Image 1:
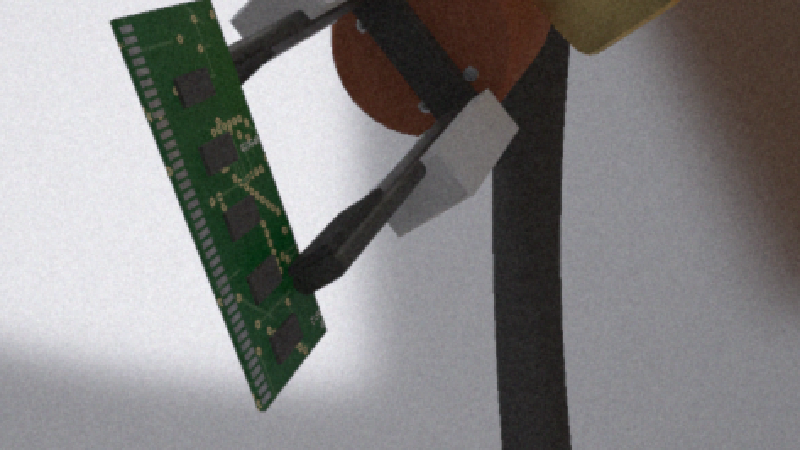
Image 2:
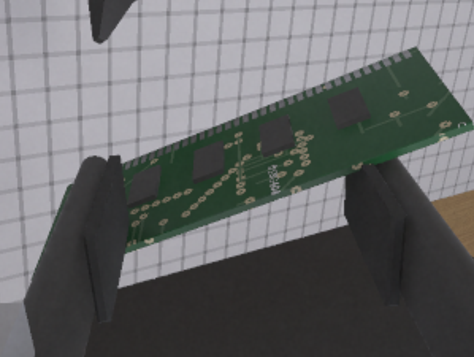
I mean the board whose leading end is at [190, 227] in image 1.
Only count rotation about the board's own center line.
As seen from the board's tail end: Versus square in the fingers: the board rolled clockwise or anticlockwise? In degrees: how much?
anticlockwise, 21°
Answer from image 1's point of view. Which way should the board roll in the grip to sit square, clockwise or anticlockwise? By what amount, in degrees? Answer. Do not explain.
anticlockwise, 21°
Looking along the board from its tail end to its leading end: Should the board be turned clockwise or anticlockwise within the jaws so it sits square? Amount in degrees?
clockwise, 21°
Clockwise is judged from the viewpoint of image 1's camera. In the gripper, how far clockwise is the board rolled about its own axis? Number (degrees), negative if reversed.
21
